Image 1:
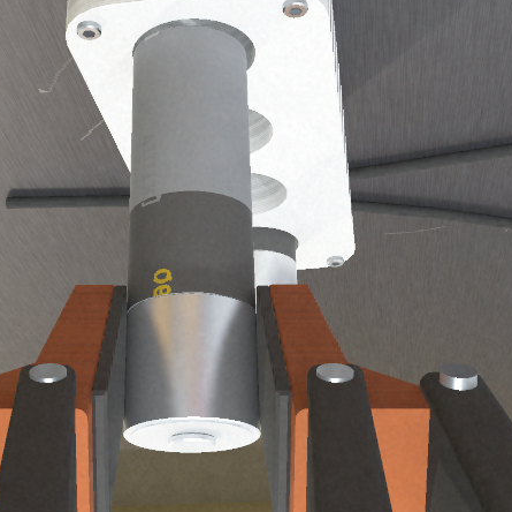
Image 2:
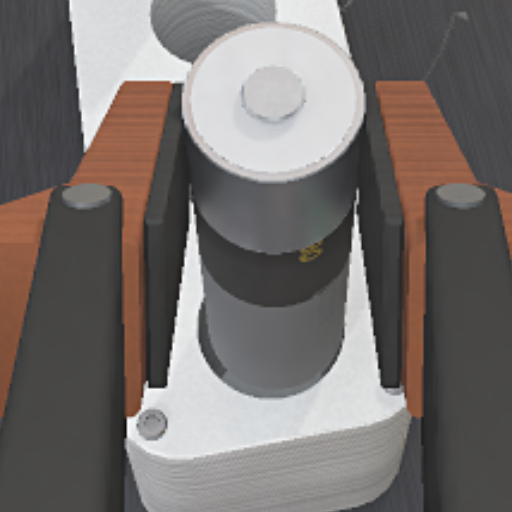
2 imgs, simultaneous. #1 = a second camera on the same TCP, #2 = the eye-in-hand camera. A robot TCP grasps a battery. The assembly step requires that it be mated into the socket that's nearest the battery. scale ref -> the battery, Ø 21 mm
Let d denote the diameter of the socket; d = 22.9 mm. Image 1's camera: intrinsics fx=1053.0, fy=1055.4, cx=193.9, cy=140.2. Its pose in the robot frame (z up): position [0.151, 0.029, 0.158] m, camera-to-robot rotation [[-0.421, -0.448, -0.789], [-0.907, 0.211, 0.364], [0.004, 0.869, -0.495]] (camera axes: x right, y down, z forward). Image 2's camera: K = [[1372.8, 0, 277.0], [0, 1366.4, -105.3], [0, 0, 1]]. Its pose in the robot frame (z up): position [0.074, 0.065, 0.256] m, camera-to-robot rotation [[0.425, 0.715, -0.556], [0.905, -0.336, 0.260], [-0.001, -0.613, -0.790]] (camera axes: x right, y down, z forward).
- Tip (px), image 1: (189,57)
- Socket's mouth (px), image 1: (193,55)
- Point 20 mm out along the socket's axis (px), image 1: (194,149)
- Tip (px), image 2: (275,321)
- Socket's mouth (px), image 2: (271,324)
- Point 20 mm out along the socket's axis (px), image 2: (270,273)
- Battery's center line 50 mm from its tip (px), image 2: (274,176)
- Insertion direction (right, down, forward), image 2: [0.00, 0.61, 0.79]
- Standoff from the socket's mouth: 0.2 mm
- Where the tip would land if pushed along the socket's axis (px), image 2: (276,322)
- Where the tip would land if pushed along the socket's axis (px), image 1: (189,56)

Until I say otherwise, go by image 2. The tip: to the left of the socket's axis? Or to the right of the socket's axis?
Right

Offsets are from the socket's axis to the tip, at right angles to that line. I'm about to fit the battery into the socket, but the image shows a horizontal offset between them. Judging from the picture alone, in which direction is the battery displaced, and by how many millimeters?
Right, 0.8 mm.

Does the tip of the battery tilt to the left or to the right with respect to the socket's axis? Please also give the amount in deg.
0°

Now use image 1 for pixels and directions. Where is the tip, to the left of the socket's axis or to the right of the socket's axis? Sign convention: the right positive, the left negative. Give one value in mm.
-0.8

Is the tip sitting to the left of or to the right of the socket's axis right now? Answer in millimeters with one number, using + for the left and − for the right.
0.8
